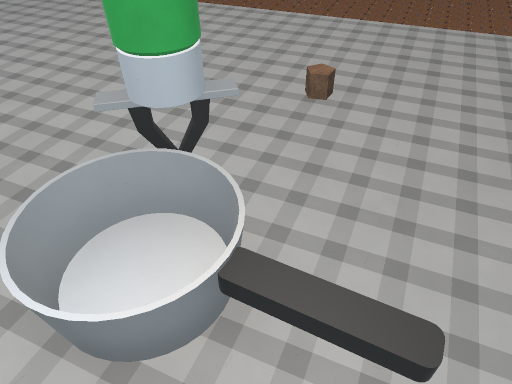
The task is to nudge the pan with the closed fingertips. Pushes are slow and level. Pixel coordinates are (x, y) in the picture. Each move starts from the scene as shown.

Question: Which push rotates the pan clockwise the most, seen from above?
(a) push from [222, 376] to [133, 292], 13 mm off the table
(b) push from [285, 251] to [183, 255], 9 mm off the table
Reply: (a)

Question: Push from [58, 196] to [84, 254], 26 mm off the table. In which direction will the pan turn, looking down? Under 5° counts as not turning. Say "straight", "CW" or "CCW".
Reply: CCW
